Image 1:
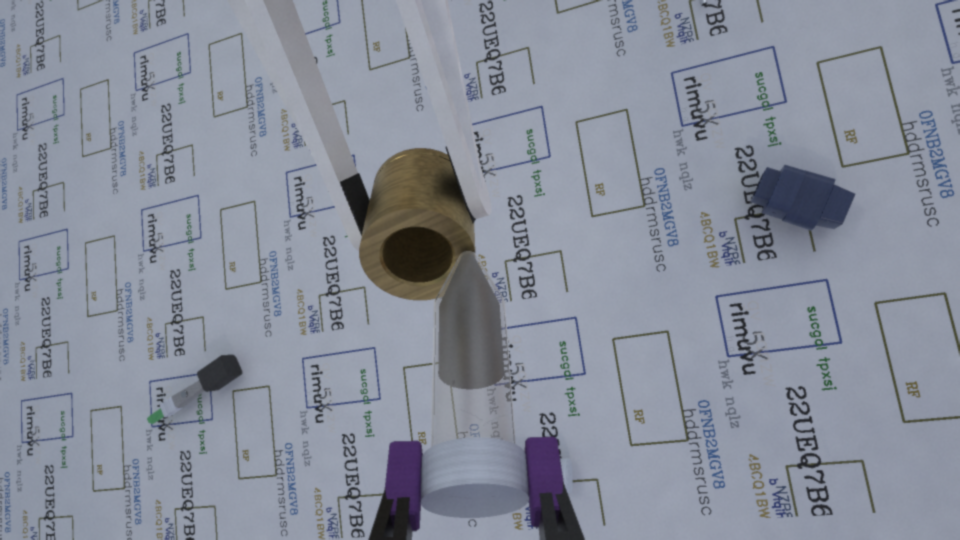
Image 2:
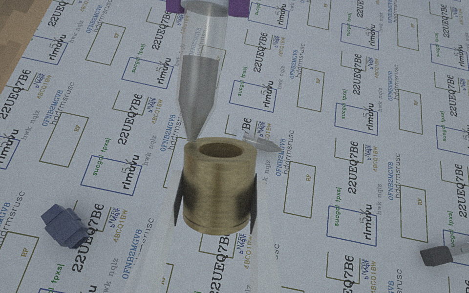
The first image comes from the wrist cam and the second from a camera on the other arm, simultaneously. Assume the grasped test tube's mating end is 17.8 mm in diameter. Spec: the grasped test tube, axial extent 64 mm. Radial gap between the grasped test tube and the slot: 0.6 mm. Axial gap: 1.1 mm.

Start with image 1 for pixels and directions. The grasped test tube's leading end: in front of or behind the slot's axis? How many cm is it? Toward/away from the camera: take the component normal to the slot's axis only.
In front, 0.2 cm
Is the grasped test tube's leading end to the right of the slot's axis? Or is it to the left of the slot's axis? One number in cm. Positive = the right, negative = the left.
1.3
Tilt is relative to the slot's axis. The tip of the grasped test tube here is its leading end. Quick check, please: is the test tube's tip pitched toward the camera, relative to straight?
Yes
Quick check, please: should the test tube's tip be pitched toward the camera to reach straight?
No
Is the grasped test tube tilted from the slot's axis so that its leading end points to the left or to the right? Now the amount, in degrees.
Left, 1°
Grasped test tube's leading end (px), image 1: [468, 256]
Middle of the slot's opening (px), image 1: [417, 257]
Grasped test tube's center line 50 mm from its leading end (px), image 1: [473, 435]
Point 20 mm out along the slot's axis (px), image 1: [413, 308]
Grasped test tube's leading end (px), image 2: [191, 140]
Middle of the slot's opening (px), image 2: [220, 148]
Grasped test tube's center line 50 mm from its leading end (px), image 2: [205, 21]
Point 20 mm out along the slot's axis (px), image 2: [223, 102]
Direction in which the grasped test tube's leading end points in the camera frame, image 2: [-0.14, 0.98, 0.16]
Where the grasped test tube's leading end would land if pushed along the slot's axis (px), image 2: [191, 143]
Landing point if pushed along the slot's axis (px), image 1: [468, 253]
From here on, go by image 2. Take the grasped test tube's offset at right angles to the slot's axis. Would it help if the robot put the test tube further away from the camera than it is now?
No
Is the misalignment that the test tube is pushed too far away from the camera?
Yes
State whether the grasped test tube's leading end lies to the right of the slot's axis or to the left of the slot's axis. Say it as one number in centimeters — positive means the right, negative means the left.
-1.3
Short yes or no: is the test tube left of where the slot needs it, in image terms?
Yes
